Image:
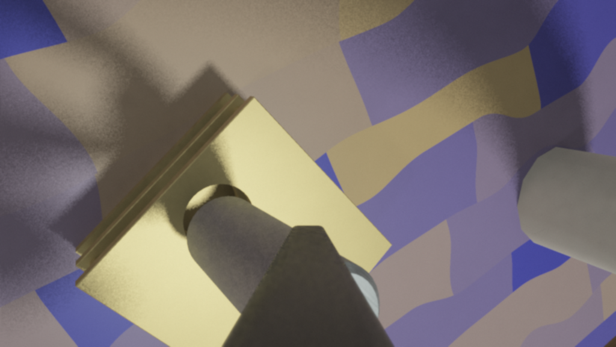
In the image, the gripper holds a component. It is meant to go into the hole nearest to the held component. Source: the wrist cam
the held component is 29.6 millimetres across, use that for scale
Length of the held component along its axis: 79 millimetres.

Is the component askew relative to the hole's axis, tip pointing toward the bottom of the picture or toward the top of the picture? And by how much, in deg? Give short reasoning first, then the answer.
Tip at (223, 233)
30 mm back along its center line: (254, 258)
If it were straight, that would be at (249, 260)
The difference has a component of 1.6 px toward the top of the picture
At about 2.88 px/mm, that's 1.6 / 2.88 = 0.6 mm
Its rear end leans asin(0.6 / 30) = 1° that way, so its tip points toward the bottom of the picture
So: 1° down

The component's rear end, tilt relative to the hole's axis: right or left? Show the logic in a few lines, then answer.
Tip at (223, 233)
30 mm back along its center line: (254, 258)
If it were straight, that would be at (249, 260)
The difference has a component of 5.6 px right
At about 2.96 px/mm, that's 5.6 / 2.96 = 1.9 mm
Its rear end leans asin(1.9 / 30) = 4° that way, so its tip points left
So: right

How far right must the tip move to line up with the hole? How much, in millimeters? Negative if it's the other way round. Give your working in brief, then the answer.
Tip at (223, 233), hole at (219, 219)
Gap along the axis ≈ 17.5 mm
Pushed straight in, it lands at (212, 220)
Its miss has a component of 7.8 px left
Scale that way ≈ 2.39 px/mm
Offset = 7.8 / 2.39 = 3.3 mm
So: 3.3

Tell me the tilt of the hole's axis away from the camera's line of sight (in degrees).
23

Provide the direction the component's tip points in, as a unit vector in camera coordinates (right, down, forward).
[-0.49, -0.17, 0.86]

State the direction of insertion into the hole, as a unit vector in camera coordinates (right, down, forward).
[-0.44, -0.19, 0.88]

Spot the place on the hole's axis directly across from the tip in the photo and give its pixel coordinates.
(232, 231)
